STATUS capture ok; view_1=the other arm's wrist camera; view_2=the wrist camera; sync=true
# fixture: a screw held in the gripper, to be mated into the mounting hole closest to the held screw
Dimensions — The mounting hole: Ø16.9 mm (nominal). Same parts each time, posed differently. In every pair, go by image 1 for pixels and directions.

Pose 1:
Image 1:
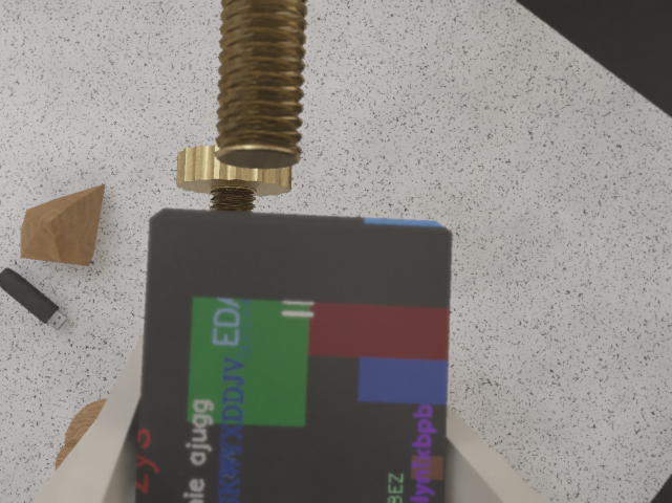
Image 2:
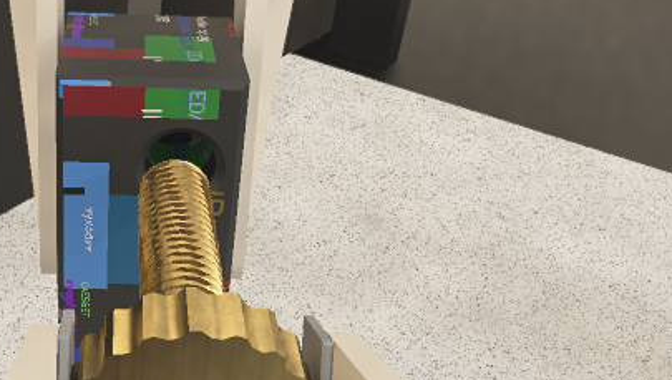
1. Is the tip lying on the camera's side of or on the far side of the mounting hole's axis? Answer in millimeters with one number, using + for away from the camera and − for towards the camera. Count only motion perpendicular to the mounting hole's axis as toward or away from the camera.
-0.5
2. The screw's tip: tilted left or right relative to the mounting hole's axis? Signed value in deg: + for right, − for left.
0
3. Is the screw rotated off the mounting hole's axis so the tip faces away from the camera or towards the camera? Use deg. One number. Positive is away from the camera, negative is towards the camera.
-1
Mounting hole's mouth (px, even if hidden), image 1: (243, 223)
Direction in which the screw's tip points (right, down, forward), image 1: [-0.04, 1.00, -0.06]

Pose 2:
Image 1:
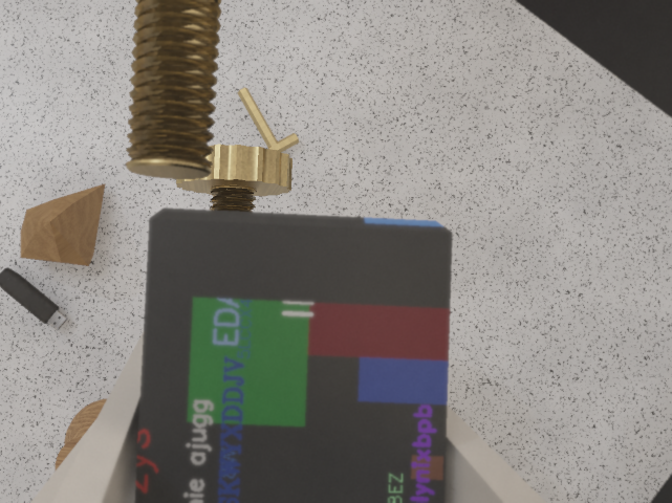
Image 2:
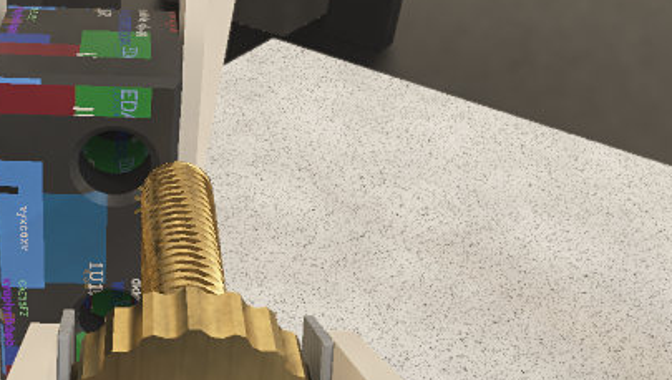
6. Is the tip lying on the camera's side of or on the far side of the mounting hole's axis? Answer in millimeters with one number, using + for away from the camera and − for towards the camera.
1.2
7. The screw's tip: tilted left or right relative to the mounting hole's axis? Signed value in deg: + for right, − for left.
-1
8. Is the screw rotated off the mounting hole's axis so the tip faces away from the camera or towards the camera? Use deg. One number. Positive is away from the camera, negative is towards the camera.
0
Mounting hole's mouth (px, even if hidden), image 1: (243, 223)
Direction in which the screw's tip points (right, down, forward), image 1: [-0.06, 1.00, -0.03]

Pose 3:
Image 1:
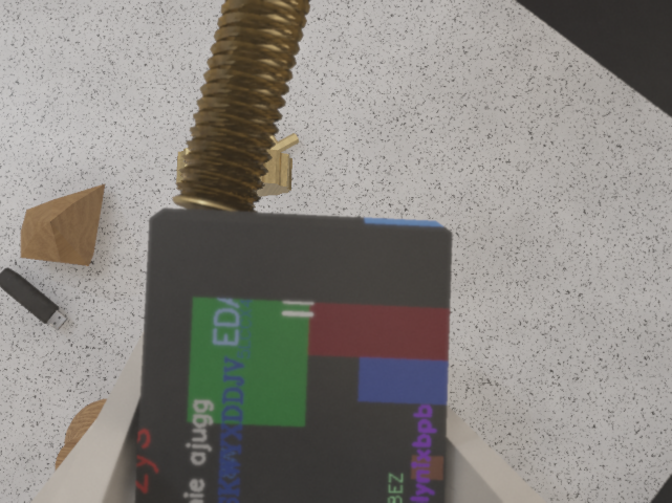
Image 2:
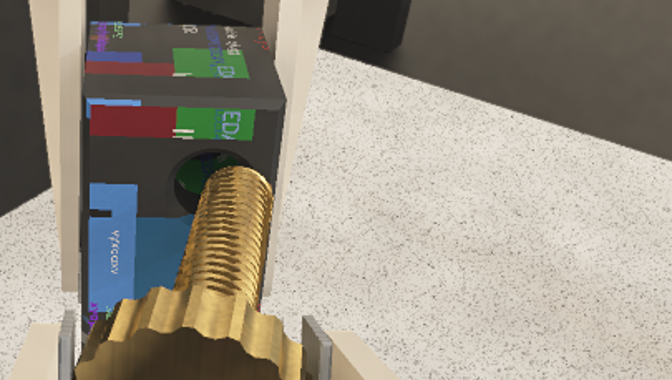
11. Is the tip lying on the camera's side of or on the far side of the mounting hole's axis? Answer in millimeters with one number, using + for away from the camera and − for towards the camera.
0.2
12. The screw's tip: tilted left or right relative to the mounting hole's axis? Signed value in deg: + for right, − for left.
-12
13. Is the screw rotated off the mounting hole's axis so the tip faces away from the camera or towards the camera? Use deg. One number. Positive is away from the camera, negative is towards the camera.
0
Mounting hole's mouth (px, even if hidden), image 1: (243, 223)
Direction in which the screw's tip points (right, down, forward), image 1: [-0.25, 0.97, -0.03]

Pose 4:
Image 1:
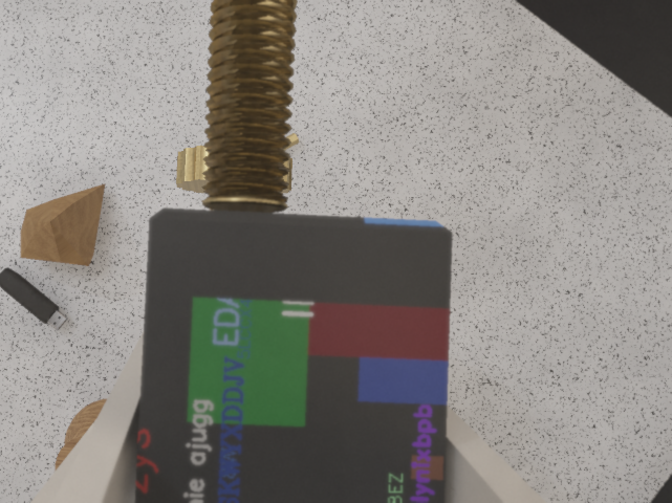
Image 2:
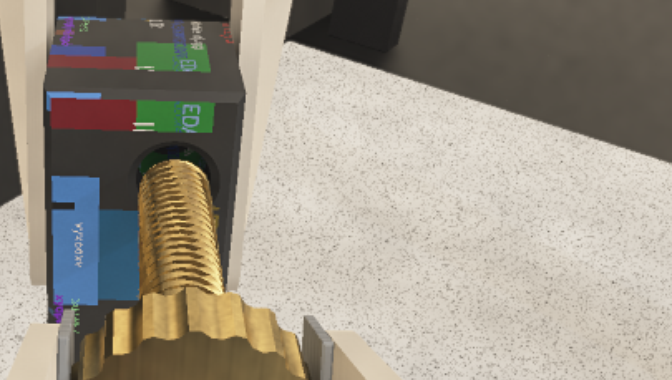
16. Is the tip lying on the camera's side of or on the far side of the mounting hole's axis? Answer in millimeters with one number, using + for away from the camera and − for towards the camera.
0.0
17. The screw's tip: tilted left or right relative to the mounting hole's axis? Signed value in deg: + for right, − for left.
0
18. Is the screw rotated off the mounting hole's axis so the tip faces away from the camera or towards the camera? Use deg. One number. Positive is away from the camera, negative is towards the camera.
0
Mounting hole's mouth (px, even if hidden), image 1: (243, 223)
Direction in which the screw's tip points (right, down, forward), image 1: [-0.05, 1.00, -0.04]
